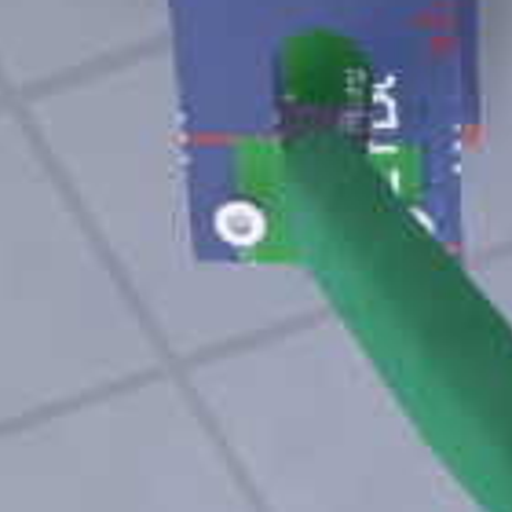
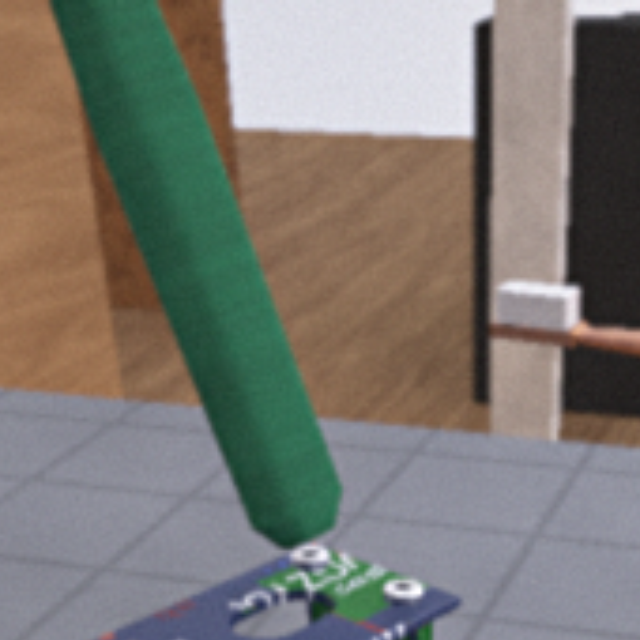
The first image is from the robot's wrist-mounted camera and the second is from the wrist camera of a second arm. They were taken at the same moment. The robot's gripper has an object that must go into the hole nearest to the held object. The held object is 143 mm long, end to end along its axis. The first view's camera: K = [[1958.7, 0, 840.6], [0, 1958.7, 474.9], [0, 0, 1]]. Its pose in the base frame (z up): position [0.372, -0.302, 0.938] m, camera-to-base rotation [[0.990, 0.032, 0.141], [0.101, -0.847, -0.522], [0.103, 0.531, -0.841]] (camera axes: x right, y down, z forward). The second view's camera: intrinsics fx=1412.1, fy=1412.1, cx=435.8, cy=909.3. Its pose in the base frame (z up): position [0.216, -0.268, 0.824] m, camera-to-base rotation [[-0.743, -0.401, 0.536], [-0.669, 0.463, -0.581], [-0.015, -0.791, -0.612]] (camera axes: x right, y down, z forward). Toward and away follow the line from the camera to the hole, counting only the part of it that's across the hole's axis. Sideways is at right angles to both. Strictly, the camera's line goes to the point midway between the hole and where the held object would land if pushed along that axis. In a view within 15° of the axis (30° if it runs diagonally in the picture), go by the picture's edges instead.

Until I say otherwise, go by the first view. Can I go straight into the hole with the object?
No. Swing the object's tail end 19° to the left and 11° further from the camera, pivoting on its leading end. Move the object 2 mm to the left and 5 mm nearer to the camera. Then push it straight in.
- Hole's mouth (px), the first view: (323, 102)
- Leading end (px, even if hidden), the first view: (314, 185)
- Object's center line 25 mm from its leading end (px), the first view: (382, 274)
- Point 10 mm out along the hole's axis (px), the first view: (311, 139)
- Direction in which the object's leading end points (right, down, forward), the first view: [-0.46, -0.44, 0.77]
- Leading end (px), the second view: (308, 537)
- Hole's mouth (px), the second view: (283, 613)
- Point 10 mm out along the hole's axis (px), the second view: (276, 541)
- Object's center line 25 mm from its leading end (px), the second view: (233, 343)
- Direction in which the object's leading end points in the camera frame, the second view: [0.33, 0.85, 0.42]
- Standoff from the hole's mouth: 9 mm
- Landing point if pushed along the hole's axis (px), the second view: (313, 599)
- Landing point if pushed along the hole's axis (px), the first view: (324, 151)

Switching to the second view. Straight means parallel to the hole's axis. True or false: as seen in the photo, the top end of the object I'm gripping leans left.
True
